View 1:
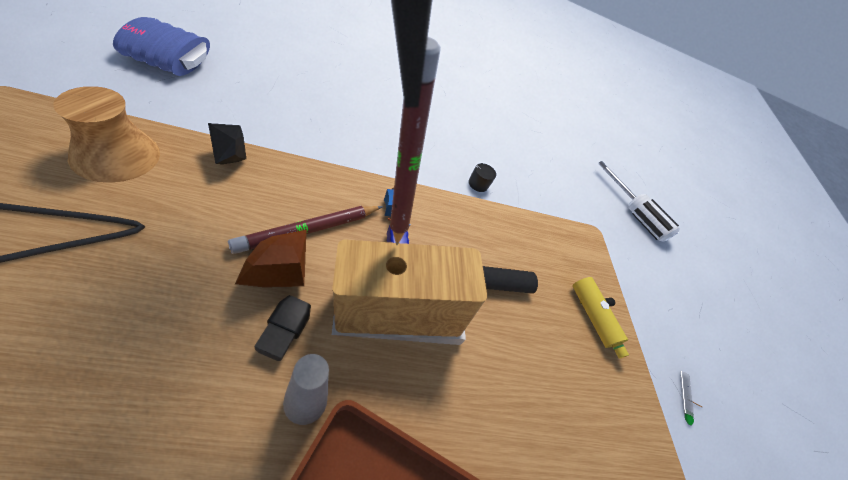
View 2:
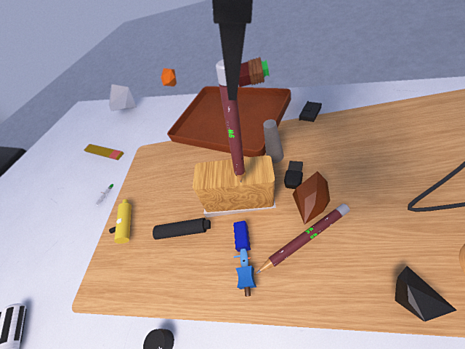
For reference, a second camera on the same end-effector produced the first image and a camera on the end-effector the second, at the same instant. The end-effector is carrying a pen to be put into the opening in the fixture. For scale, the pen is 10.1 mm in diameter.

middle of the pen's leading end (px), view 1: [396, 244]
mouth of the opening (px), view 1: [396, 265]
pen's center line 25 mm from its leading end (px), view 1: [400, 217]
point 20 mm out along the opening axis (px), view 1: [400, 245]
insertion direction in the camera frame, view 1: [-0.14, 0.58, 0.80]
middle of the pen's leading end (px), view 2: [240, 182]
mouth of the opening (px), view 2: [240, 172]
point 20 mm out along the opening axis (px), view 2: [238, 160]
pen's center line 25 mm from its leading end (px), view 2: [238, 165]
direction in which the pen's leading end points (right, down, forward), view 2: [0.11, 0.60, 0.79]
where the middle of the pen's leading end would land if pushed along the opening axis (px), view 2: [241, 183]
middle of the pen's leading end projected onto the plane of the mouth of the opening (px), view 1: [396, 246]

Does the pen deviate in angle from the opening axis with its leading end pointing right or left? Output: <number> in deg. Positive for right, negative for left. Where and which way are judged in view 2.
-2

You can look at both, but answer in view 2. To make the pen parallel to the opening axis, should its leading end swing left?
no

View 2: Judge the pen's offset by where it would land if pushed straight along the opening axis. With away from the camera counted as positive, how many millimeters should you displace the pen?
12.8 mm

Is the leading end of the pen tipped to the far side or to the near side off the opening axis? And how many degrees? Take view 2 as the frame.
near side, 1°

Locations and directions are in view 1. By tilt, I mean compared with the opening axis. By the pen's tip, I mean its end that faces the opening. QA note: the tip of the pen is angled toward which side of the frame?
Right

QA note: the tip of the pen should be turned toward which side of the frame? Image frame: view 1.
Left
